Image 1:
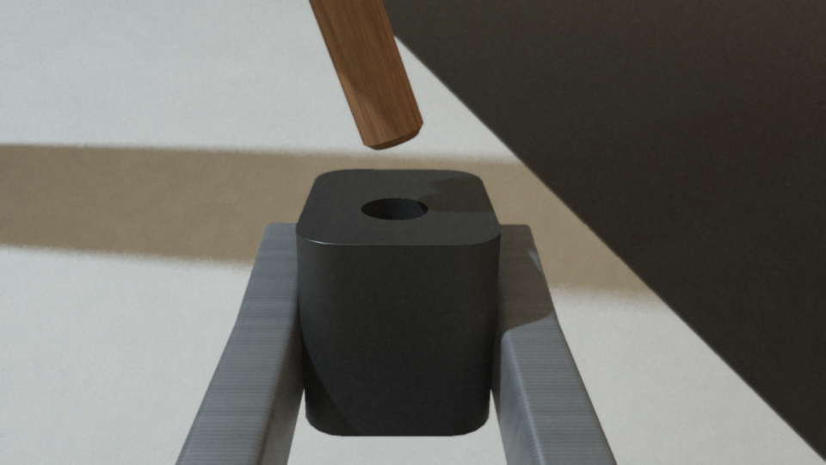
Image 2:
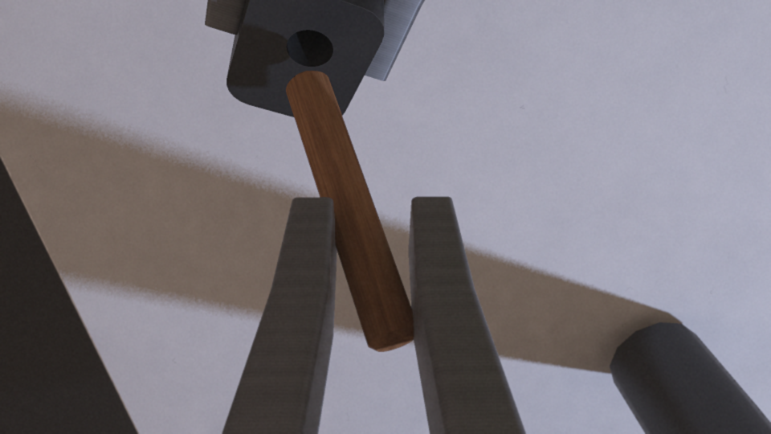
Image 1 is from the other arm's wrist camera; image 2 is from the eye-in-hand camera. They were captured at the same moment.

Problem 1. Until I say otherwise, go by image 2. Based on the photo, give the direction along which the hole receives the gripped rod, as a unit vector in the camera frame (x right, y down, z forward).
[-0.01, -0.82, 0.57]

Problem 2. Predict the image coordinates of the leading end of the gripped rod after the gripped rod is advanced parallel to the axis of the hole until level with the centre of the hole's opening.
(309, 48)

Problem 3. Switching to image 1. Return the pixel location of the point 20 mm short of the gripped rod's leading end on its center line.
(351, 16)

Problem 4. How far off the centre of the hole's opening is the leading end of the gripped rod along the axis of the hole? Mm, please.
11 mm

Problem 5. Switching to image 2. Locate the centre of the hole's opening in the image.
(309, 48)

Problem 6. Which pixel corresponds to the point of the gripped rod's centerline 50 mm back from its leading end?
(373, 279)

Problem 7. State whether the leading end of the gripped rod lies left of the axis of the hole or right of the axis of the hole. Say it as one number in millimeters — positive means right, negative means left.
0

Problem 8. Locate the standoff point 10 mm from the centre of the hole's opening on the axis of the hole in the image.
(307, 77)

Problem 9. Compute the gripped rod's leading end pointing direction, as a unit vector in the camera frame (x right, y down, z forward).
[-0.31, -0.86, 0.40]

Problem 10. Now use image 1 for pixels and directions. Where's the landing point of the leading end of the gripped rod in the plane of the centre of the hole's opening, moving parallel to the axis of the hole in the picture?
(396, 208)

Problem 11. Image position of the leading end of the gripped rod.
(396, 141)

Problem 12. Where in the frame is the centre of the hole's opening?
(394, 208)

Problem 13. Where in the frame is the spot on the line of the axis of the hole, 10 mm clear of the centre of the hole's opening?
(394, 149)

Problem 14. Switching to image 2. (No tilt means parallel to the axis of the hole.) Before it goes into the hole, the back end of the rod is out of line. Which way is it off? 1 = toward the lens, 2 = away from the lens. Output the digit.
2

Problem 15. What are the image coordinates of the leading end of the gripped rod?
(306, 81)

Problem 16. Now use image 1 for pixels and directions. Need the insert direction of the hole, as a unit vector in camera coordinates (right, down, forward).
[-0.01, 0.93, 0.36]

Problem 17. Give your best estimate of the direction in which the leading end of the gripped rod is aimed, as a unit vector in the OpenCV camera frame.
[0.33, 0.89, 0.32]
